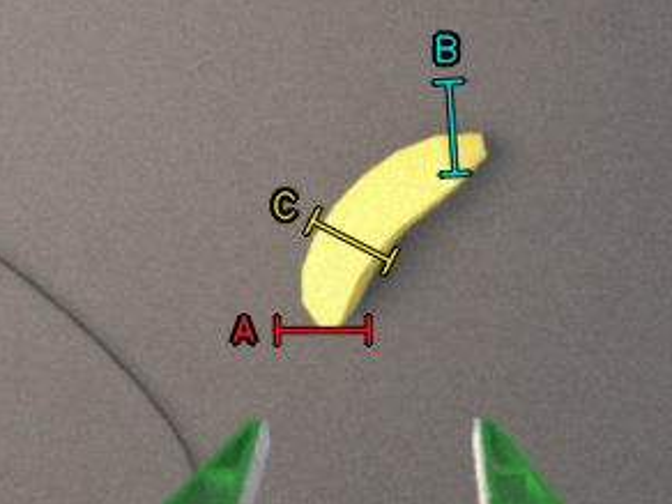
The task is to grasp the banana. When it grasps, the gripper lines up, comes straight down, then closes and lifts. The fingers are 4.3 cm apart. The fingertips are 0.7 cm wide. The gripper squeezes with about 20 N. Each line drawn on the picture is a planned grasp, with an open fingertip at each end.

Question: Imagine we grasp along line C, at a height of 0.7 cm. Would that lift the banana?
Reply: Yes.
